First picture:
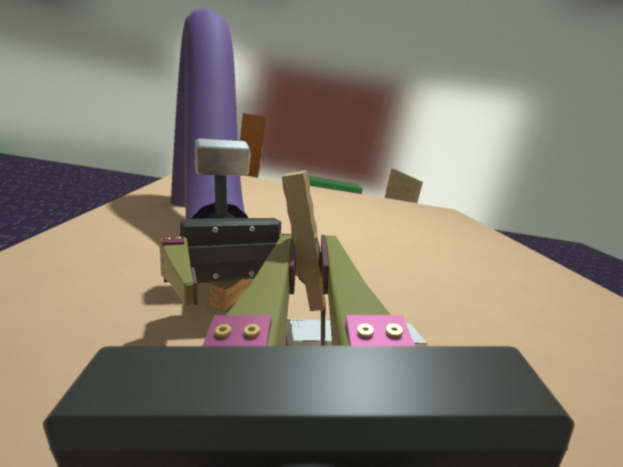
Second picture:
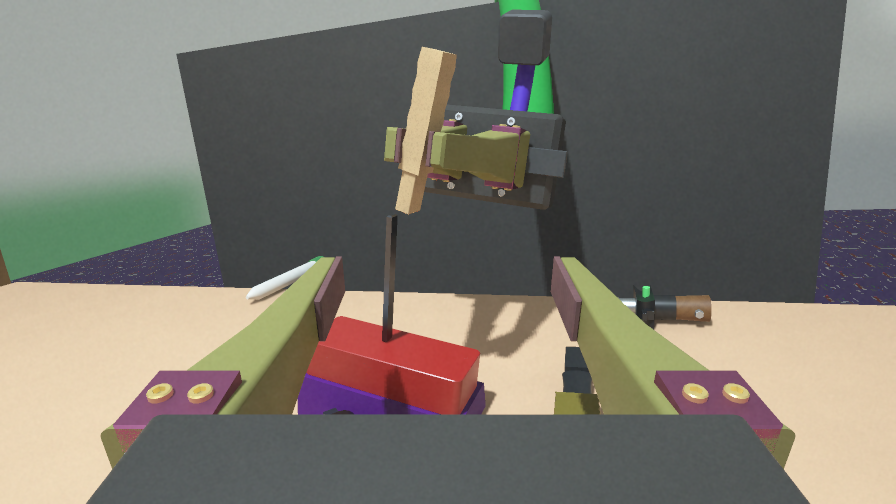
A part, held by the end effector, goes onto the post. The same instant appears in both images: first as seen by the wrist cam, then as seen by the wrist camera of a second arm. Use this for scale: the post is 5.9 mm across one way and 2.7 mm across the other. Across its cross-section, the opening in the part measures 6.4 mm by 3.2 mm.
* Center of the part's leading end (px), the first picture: (317, 306)
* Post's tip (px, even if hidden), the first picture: (323, 298)
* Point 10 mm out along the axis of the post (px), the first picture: (323, 282)
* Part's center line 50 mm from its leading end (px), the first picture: (302, 216)
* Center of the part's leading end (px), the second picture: (407, 210)
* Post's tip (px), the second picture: (392, 214)
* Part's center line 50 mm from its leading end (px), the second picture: (429, 103)
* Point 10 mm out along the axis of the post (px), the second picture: (393, 193)
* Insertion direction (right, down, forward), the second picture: [-0.08, 0.95, 0.31]
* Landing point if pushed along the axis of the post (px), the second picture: (407, 211)
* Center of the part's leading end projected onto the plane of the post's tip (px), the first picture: (317, 307)
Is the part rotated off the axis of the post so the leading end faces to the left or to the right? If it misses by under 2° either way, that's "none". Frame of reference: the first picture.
Right
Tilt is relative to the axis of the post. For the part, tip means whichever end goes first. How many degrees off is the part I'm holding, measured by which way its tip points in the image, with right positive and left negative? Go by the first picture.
10°
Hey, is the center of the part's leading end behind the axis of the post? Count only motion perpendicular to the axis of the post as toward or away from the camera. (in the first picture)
No
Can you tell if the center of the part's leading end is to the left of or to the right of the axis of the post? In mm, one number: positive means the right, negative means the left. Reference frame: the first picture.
-2.9
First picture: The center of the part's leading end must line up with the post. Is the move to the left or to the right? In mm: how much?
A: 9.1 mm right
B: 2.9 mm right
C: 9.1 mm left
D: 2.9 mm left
B
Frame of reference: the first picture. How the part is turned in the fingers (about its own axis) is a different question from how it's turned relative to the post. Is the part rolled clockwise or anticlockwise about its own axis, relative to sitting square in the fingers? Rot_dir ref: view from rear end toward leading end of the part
Clockwise
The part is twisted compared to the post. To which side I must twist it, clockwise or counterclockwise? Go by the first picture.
Counterclockwise
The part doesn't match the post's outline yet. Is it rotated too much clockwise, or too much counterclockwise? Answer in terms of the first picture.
It's rotated too much clockwise.
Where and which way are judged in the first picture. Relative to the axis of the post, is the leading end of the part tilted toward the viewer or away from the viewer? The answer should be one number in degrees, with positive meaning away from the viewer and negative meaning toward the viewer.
-2
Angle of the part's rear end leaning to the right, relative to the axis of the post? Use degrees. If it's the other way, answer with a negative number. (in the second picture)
8
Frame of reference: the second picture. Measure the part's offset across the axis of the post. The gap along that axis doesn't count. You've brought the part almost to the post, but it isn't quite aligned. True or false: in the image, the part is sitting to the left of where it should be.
False
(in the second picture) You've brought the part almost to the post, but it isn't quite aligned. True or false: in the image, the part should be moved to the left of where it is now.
True
